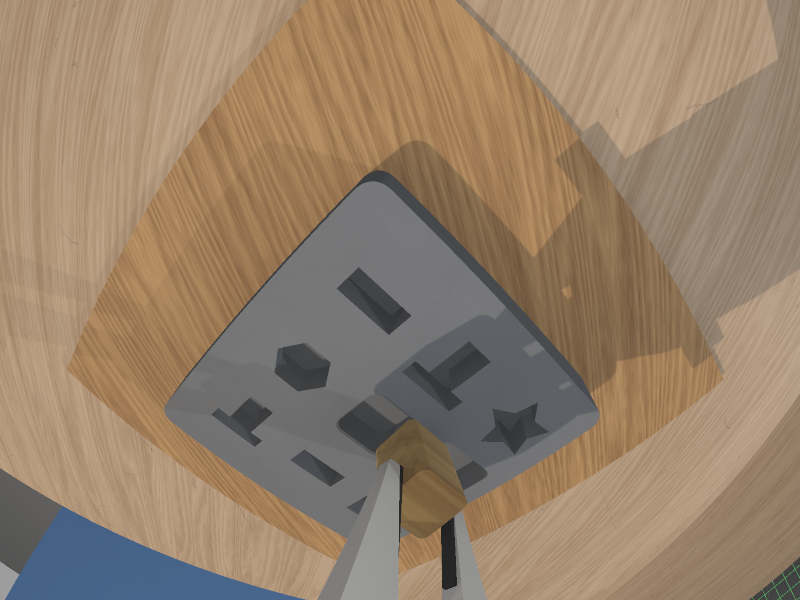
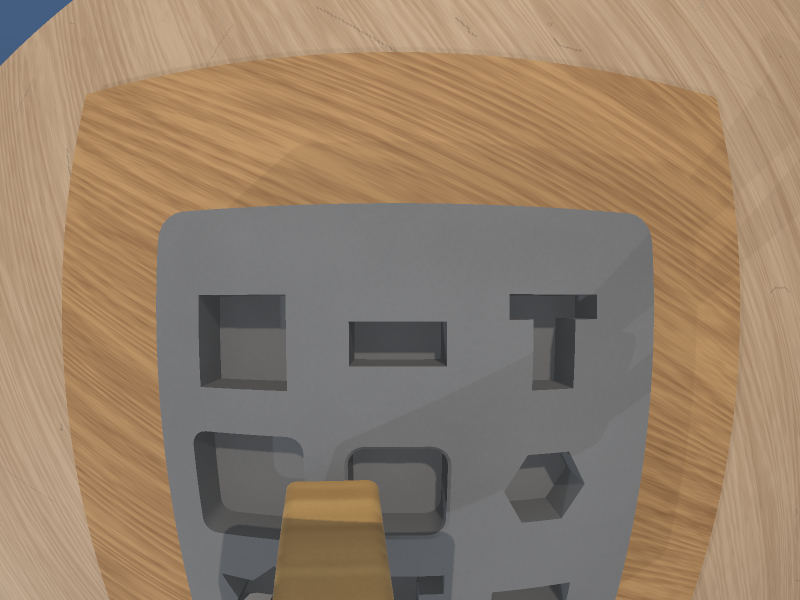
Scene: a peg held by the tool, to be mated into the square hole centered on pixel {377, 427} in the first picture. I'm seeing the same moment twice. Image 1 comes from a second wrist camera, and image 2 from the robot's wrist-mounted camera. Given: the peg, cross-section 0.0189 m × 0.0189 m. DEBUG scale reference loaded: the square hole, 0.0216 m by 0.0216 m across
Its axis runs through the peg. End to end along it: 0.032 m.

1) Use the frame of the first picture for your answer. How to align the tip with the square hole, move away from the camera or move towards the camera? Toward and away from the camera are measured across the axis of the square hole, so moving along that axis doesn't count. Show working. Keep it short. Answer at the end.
The first picture: tip at [411, 451], square hole at [377, 427]
The second picture: tip at [334, 514], square hole at [397, 495]
Let g be the gap along the axis, d the offset away from the first picture's camera, and s the offset to the right in the first picture
s ≈ 12.1 mm
In the first picture it looks 6.9 mm out along the axis: 0.68 g + 0.73 d - 0.04 s = 6.9
In the second picture it looks 4.2 mm out along the axis: 0.43 g - 0.68 d + 0.6 s = 4.2
Solving: g = 3.6 mm, d = 6.8 mm
Answer: Towards

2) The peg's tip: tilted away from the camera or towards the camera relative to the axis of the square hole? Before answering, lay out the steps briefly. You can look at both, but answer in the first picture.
If it were straight, the peg would be seen about 46° from end-on
It's seen about 30° from end-on
Its back end leans 46 - 30 = 16° towards the camera, so its tip points away from the camera
Answer: Away

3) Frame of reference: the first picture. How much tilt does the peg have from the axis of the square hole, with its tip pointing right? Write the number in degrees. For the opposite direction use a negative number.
-6

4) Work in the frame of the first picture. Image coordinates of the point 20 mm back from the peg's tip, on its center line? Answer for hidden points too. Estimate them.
[418, 482]

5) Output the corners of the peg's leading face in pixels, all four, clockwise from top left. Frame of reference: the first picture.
[372, 452], [412, 416], [450, 448], [411, 483]

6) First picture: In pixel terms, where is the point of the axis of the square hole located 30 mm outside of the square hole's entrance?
[369, 495]

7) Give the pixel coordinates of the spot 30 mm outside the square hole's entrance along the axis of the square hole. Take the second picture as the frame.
[398, 574]

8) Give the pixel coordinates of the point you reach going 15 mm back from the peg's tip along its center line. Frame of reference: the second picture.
[334, 567]

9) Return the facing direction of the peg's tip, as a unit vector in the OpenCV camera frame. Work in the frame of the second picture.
[-0.12, -0.28, 0.95]

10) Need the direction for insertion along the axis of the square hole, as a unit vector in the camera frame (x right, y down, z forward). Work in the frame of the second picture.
[0.00, 0.00, 1.00]

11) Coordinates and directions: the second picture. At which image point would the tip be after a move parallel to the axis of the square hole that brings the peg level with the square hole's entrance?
[336, 506]

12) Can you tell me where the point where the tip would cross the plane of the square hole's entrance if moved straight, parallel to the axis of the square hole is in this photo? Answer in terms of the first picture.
[411, 443]

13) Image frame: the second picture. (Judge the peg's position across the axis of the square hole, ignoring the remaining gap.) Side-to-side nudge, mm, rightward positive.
12.9 mm

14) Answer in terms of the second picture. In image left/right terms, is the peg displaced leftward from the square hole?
Yes

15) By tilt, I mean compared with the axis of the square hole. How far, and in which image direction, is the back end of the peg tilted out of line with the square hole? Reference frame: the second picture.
9° to the right

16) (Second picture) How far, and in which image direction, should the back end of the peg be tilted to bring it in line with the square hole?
9° to the left
